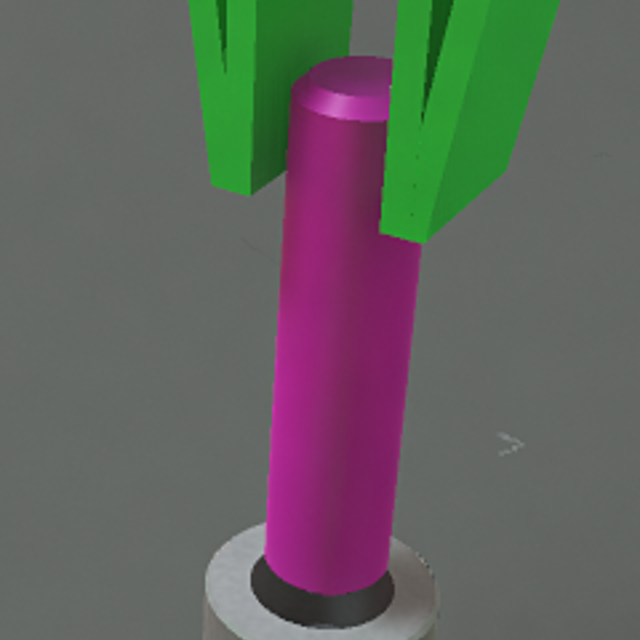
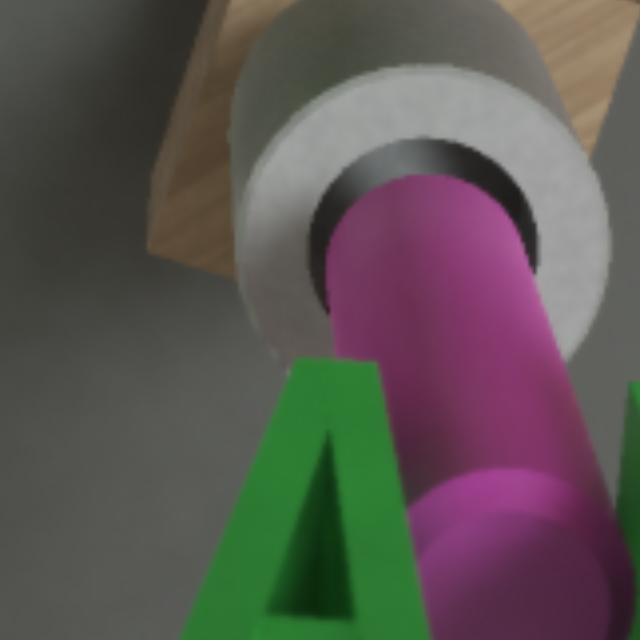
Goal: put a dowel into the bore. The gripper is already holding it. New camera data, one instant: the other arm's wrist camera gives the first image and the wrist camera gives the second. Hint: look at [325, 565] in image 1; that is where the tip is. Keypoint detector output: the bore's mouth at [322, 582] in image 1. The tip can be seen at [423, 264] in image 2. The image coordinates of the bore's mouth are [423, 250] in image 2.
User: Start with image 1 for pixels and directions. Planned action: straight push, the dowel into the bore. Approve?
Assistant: Yes. It's lined up and straight, so guide it straight in.
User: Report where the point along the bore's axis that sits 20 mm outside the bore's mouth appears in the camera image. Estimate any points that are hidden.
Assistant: [339, 369]
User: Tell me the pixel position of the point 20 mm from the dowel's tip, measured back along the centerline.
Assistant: [342, 349]
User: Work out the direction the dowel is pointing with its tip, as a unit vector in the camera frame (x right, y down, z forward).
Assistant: [0.02, 0.85, 0.53]
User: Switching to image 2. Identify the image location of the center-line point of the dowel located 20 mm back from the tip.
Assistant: [458, 406]
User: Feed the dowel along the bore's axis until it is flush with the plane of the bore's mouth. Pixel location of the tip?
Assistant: [421, 254]
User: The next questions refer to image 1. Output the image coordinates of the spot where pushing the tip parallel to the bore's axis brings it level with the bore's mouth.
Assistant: [324, 581]
